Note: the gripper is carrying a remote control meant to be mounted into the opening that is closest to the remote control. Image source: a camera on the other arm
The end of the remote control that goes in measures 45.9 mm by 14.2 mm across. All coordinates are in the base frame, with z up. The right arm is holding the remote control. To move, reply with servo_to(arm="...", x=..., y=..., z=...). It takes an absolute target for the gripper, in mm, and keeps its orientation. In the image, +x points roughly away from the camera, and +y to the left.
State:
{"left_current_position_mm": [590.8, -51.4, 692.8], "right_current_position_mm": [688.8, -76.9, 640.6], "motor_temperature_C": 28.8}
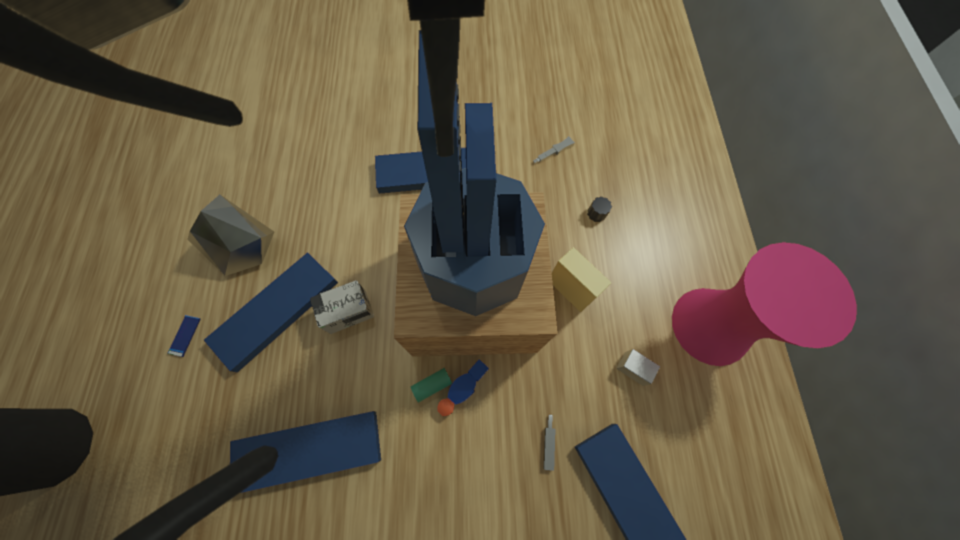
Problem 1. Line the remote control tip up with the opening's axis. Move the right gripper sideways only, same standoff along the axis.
servo_to(arm="right", x=686.8, y=-70.5, z=640.6)
